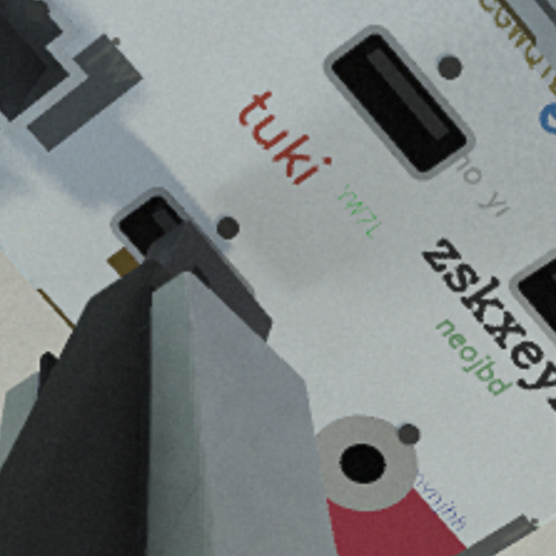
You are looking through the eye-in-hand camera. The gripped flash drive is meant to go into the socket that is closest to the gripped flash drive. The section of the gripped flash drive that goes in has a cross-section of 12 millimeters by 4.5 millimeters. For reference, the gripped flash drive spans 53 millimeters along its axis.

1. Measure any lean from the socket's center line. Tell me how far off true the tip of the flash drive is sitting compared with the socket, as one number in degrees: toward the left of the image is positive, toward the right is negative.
-2°
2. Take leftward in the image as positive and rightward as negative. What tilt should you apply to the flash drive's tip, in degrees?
2°
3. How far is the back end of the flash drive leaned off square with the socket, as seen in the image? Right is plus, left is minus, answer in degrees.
-2°
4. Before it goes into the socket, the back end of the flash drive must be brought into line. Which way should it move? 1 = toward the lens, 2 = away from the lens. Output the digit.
1
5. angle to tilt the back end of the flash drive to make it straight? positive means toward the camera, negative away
+3°
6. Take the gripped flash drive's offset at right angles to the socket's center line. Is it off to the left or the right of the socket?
right
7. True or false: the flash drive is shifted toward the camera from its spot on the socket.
True
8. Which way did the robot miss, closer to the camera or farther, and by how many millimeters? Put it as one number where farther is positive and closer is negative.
-1.7 mm
